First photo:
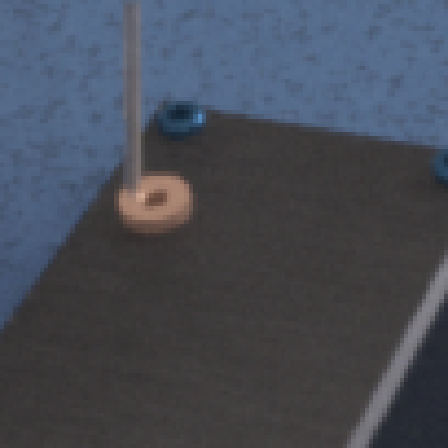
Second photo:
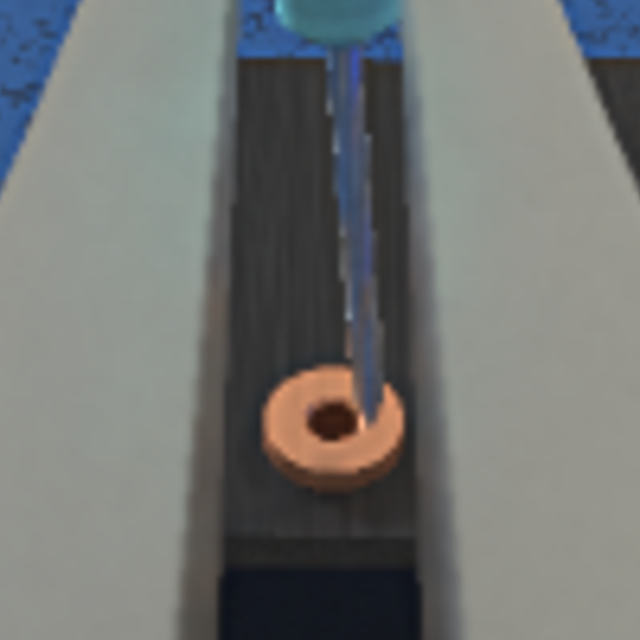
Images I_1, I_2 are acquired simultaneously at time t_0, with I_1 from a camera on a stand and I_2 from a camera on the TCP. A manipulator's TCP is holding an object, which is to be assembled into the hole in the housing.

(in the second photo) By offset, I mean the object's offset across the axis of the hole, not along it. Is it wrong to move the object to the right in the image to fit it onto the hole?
Yes
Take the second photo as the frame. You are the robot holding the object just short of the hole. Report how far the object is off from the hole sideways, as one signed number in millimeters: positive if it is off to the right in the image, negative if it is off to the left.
+2 mm
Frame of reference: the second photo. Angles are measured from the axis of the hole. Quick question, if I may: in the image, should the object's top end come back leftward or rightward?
It should come back 4° rightward.
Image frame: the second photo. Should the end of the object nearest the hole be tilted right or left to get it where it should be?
left
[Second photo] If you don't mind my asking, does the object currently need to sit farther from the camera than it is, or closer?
farther
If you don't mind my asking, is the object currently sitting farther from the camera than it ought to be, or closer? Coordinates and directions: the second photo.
closer
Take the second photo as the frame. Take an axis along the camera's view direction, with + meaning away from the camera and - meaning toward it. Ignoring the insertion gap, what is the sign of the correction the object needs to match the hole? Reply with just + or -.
+
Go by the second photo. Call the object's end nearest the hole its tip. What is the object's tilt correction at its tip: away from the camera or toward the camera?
The tip needs 7° away from the camera.
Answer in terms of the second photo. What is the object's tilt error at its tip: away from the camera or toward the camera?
The tip is off by 7° toward the camera.
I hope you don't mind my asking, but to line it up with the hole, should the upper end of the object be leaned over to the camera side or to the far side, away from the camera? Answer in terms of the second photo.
Camera side
